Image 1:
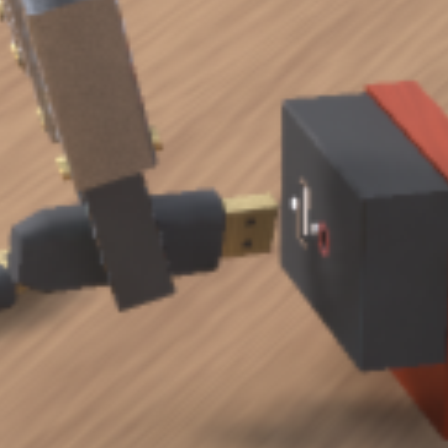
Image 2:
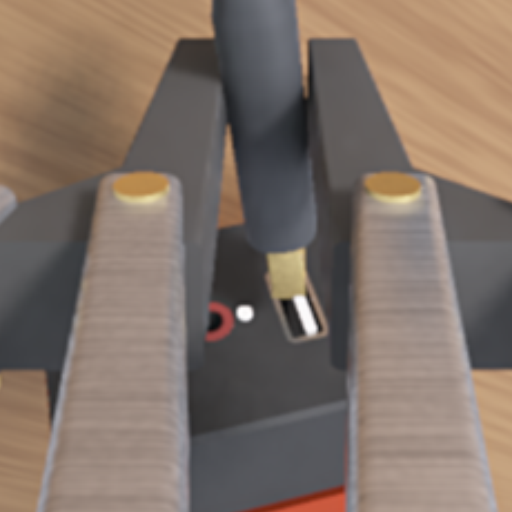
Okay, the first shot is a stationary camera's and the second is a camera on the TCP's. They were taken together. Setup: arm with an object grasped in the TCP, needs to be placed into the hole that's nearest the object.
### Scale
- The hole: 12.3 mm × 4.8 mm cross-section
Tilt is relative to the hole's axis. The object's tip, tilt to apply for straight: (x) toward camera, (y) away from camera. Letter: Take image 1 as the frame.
x
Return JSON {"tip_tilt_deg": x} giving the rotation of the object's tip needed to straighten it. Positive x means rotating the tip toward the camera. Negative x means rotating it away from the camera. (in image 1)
{"tip_tilt_deg": 6}
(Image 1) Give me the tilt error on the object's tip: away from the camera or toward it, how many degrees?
Away from the camera, 6°
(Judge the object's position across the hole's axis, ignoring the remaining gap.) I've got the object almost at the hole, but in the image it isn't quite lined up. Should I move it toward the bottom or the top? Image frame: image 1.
top
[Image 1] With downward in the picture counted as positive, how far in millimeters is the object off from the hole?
+1.3 mm
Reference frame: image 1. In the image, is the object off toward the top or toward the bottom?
Bottom
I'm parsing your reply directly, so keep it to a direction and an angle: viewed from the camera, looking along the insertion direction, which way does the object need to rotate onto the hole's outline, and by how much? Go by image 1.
counterclockwise 15°
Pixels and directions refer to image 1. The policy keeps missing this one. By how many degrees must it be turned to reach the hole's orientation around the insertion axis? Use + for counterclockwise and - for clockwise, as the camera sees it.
15°
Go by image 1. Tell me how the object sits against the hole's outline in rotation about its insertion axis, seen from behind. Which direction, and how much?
Clockwise, 15 degrees
